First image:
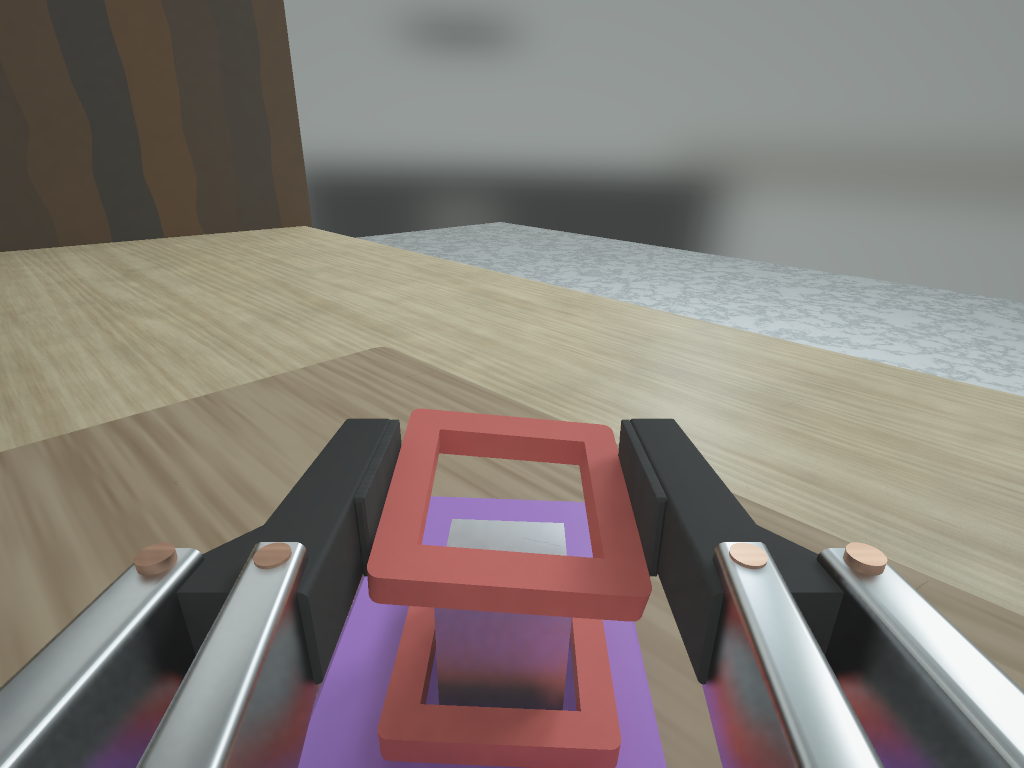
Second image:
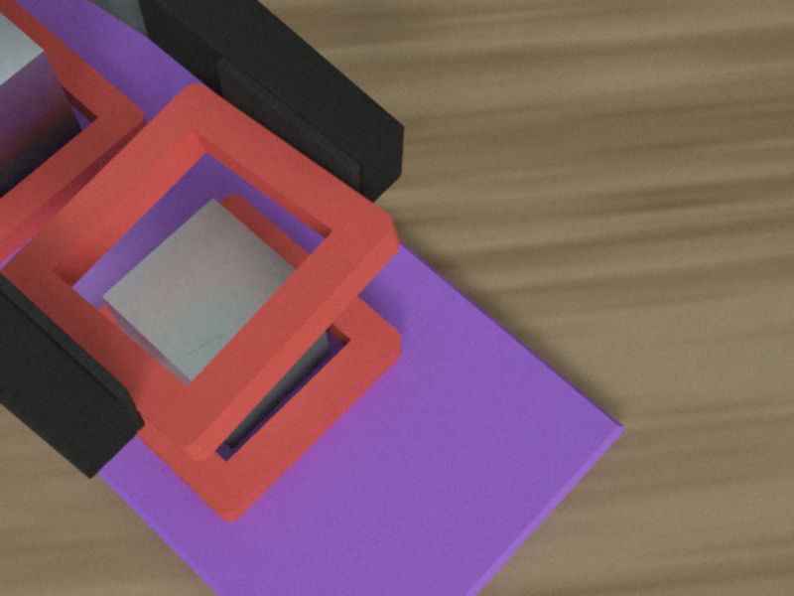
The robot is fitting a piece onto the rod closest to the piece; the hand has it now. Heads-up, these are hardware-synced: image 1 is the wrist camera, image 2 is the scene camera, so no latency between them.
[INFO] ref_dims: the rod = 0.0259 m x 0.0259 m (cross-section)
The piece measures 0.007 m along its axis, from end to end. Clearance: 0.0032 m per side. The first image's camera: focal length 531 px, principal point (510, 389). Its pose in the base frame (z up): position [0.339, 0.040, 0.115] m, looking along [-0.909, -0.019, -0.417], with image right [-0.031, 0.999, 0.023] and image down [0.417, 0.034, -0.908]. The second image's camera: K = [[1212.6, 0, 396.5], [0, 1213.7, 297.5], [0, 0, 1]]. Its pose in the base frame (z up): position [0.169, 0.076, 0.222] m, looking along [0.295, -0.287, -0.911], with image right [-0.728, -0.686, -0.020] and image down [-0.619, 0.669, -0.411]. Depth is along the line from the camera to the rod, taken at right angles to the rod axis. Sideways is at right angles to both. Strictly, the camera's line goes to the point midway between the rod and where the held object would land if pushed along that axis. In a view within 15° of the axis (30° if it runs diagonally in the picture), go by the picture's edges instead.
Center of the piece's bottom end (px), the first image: (508, 511)
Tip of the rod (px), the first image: (505, 560)
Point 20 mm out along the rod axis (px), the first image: (507, 480)
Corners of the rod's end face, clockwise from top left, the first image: (452, 518), (563, 523), (572, 612), (434, 606)
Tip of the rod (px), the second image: (209, 292)
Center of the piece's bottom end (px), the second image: (204, 271)
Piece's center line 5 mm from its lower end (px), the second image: (193, 256)
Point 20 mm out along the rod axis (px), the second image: (188, 238)
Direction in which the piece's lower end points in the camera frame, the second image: [0.18, 0.44, 0.88]
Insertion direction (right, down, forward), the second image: [0.02, 0.41, 0.91]
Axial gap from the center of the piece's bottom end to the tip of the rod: 11.4 mm
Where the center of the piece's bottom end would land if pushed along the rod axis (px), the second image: (215, 300)
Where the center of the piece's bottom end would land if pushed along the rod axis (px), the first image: (507, 554)

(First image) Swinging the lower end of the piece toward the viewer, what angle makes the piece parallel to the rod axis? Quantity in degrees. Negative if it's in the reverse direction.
8

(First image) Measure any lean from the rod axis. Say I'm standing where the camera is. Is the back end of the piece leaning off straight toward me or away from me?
Toward

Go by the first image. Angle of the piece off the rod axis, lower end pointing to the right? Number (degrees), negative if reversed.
-5

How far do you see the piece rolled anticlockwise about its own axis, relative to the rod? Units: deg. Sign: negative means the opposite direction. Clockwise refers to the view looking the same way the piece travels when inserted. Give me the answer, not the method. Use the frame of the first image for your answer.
2

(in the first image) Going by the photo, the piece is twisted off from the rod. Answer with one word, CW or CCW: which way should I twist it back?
CW

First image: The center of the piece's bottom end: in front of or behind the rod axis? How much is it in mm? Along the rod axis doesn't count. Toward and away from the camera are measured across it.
Behind, 1.7 mm

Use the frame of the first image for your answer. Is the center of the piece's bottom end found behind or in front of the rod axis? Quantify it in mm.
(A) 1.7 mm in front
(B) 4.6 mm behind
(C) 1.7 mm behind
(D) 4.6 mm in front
C

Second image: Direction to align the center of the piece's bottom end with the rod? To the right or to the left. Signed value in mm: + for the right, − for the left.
-0.4
